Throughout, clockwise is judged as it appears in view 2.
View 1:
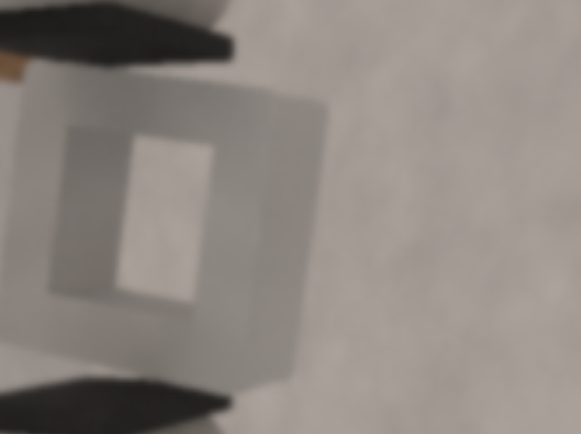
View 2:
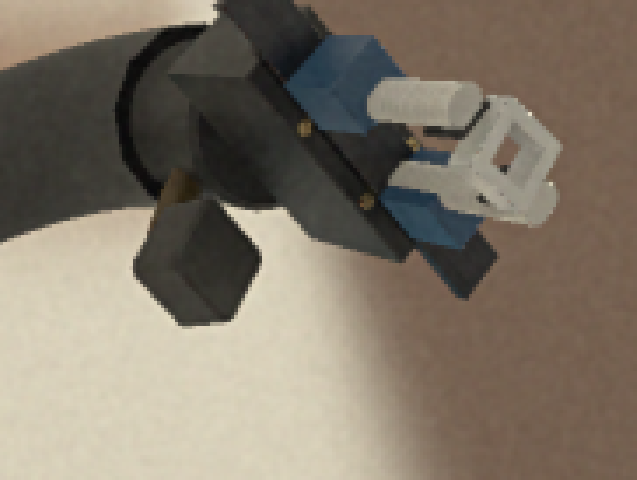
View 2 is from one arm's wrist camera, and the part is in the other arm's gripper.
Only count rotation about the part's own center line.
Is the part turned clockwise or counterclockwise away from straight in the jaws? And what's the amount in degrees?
counterclockwise, 8°
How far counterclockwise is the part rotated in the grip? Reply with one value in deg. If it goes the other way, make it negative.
8
